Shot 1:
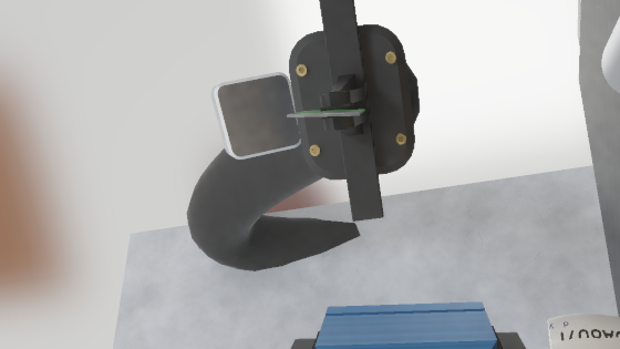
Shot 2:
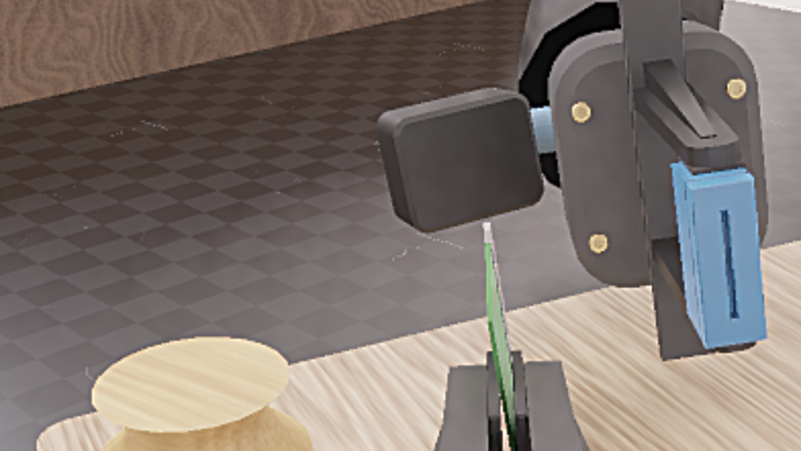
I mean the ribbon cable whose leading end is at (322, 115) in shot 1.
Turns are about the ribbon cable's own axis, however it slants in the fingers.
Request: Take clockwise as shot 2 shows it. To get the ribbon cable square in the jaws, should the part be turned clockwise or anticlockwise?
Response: Clockwise
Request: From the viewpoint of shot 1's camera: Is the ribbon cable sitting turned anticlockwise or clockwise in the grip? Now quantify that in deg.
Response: Clockwise, 6°
